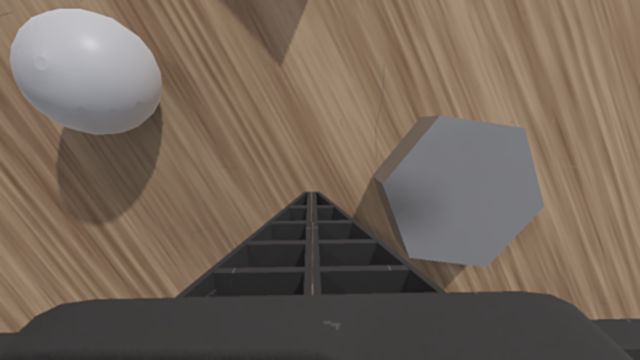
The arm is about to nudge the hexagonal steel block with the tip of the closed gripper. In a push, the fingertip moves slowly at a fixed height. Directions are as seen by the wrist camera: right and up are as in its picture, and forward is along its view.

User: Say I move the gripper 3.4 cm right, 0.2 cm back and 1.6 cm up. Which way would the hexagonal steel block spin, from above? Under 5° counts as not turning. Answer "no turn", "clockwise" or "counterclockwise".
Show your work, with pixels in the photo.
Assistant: The push goes from (311, 205) to (398, 164).
In the photo, it goes mostly right.
The center of mass is at (452, 190).
The push's line passes above the center of mass.
Pushing right, above the center of mass, turns it clockwise.
Answer: clockwise

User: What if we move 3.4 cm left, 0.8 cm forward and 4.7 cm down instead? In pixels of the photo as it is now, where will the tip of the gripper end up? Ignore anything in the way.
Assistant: (232, 313)

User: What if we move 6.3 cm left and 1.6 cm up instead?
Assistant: (154, 165)

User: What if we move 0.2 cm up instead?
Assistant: (311, 199)
